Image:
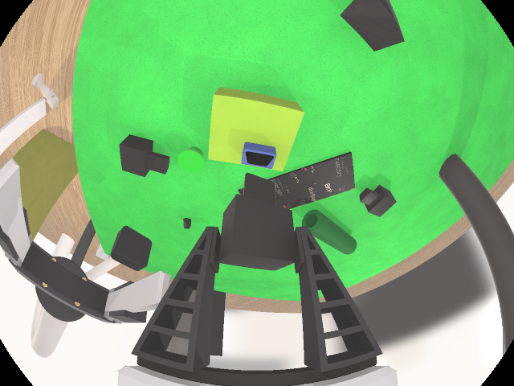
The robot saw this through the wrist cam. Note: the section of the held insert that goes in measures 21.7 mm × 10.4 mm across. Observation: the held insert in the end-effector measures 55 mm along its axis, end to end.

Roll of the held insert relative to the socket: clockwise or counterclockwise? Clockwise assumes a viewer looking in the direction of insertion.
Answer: Clockwise

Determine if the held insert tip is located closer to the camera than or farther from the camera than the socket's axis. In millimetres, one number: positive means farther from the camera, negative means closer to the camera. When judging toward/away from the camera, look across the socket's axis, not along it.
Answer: -2.2

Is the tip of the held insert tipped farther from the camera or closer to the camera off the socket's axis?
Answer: Closer

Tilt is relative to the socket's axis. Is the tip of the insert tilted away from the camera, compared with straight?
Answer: No
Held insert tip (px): (257, 181)
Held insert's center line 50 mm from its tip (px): (256, 254)
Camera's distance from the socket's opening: 14.8 cm
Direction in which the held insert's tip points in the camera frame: [0.01, -0.80, 0.60]
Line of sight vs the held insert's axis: 49°
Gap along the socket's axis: 29.5 mm
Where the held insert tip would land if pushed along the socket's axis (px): (257, 157)
